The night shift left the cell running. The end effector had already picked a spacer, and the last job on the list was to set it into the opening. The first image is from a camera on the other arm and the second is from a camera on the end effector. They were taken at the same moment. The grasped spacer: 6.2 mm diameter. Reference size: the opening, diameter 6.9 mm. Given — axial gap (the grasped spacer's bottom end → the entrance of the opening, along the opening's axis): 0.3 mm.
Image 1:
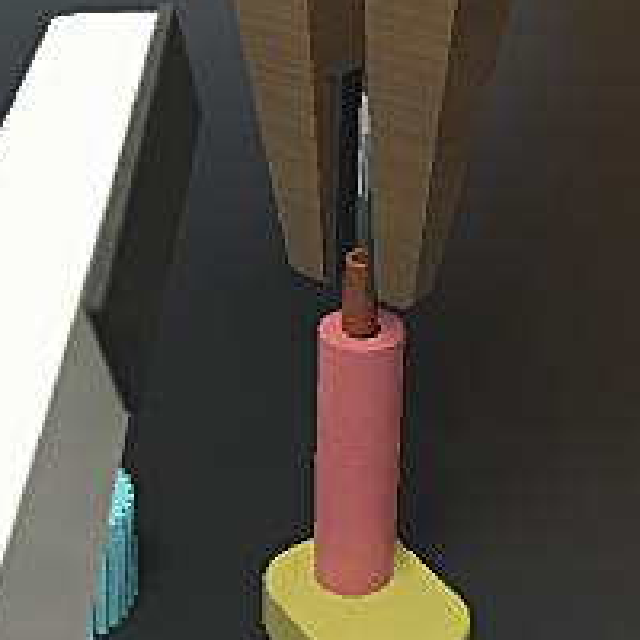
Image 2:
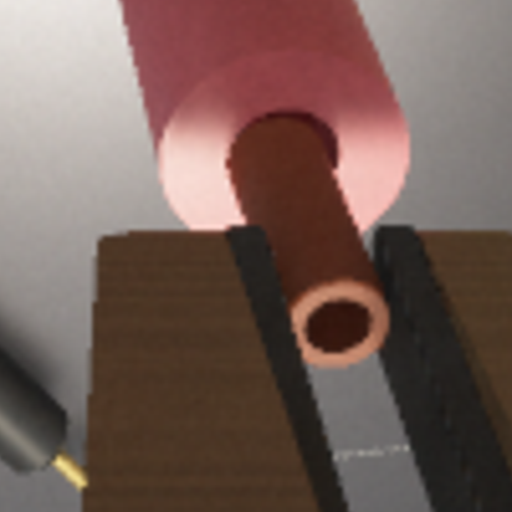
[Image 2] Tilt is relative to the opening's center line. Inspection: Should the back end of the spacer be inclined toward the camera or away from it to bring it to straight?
The back end should be inclined 2.8° toward the camera.

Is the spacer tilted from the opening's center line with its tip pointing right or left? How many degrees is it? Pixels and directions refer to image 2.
1.9 degrees left

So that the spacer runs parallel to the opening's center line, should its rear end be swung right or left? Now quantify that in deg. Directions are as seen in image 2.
1.9 degrees left
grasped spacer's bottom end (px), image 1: (359,326)
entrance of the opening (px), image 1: (361,328)
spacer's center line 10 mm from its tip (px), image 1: (361,279)
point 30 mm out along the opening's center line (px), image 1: (367,180)
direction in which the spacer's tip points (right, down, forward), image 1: [-0.10, 0.90, 0.42]
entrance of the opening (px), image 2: (284,156)
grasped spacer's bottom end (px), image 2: (275,159)
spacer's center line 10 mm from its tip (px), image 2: (317,270)
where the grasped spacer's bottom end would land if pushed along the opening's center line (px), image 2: (274,156)
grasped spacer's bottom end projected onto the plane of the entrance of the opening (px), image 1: (359,327)

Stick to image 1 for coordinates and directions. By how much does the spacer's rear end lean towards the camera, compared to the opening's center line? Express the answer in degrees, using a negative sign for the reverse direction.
3.2
